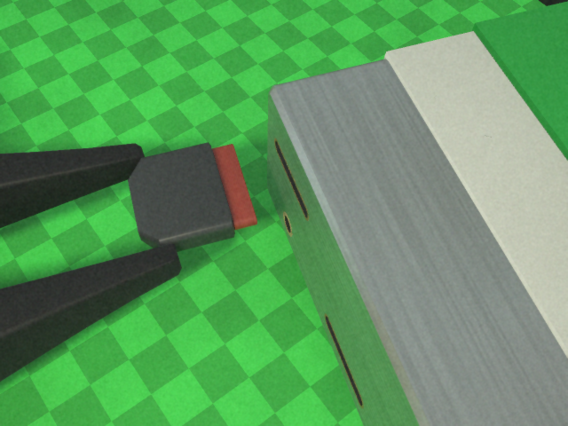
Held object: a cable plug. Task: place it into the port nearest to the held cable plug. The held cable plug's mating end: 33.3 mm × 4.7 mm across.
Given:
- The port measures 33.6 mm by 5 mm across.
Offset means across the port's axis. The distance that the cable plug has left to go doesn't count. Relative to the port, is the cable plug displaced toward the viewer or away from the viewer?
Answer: Toward the viewer

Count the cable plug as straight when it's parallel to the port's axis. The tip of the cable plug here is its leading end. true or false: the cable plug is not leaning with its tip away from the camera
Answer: true

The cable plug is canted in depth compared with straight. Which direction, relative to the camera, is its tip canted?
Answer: Toward the camera

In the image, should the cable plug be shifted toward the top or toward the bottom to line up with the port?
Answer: Toward the bottom

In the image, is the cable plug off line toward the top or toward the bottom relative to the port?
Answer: Toward the top

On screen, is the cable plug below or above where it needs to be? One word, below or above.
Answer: above
